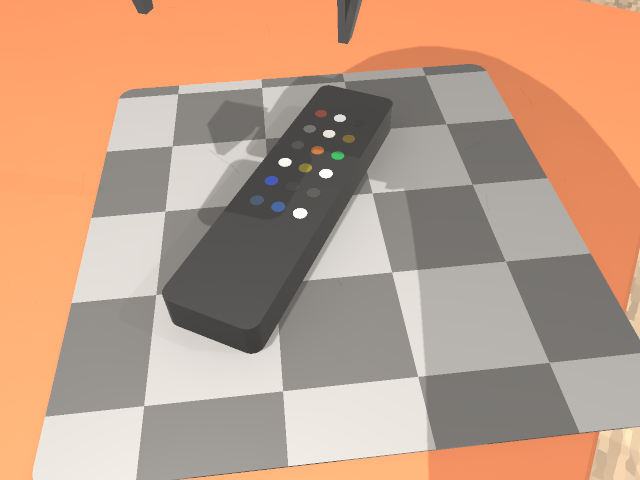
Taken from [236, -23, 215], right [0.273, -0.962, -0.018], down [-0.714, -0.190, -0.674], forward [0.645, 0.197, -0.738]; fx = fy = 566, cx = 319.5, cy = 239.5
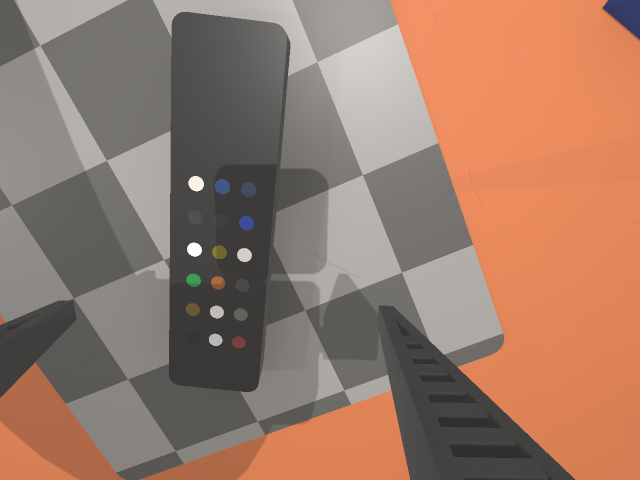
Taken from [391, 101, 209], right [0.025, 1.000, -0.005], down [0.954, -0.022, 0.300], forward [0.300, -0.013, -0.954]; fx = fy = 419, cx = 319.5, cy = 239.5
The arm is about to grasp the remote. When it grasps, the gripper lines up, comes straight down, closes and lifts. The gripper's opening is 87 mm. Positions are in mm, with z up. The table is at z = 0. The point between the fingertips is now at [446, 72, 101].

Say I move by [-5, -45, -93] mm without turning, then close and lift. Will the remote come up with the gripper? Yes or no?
No
